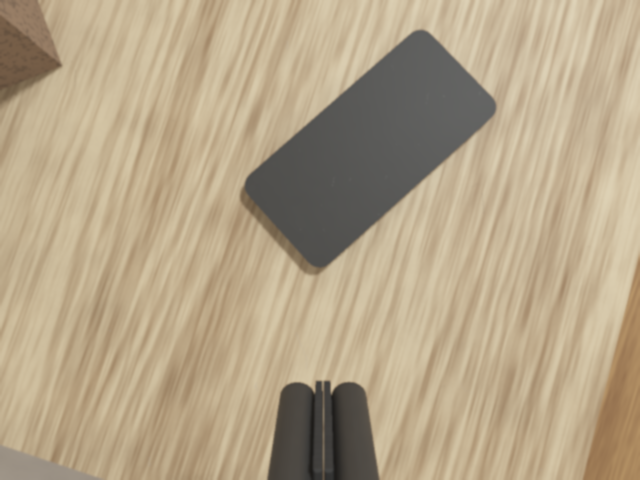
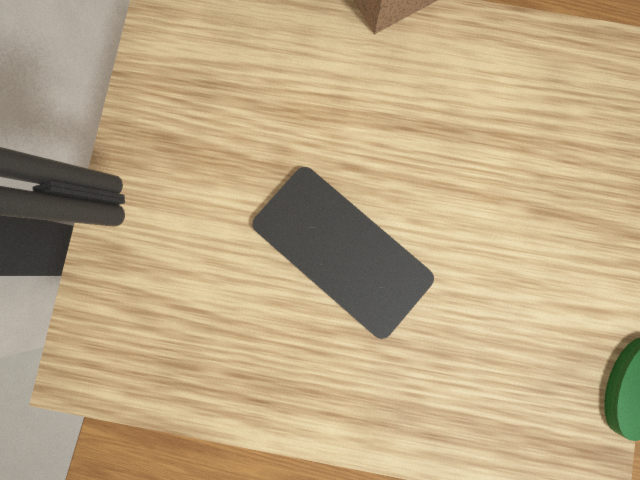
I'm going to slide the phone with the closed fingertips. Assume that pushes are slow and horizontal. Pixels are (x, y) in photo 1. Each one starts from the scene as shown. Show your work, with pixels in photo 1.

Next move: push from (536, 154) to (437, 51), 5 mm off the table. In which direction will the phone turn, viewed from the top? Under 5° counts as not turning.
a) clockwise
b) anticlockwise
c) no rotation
Center of mass: (370, 147)
Looking along the push, its line passes 74 mm right of the center of mass.
Pushing on the right turns it counterclockwise.
Answer: b

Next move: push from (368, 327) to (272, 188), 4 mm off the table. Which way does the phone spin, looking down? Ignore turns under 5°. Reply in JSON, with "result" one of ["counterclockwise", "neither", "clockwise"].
Center of mass: (370, 147)
Looking along the push, its line passes 65 mm left of the center of mass.
Pushing on the left turns it clockwise.
Answer: {"result": "clockwise"}

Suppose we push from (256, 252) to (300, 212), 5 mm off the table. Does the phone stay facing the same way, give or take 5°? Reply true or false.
Center of mass: (370, 147)
The line of the push goes through the center of mass.
That leaves almost no lever to turn it.
Answer: true

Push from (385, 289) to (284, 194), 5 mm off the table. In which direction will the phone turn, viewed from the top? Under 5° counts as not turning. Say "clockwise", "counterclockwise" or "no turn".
Center of mass: (370, 147)
Looking along the push, its line passes 58 mm left of the center of mass.
Pushing on the left turns it clockwise.
Answer: clockwise

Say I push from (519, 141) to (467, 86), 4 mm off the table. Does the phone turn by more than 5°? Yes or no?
Center of mass: (370, 147)
Looking along the push, its line passes 73 mm right of the center of mass.
Pushing on the right turns it counterclockwise.
Answer: Yes

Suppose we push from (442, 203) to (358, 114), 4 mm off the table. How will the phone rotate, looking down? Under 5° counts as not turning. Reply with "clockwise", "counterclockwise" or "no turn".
Center of mass: (370, 147)
Looking along the push, its line passes 9 mm right of the center of mass.
Pushing on the right turns it counterclockwise.
Answer: counterclockwise
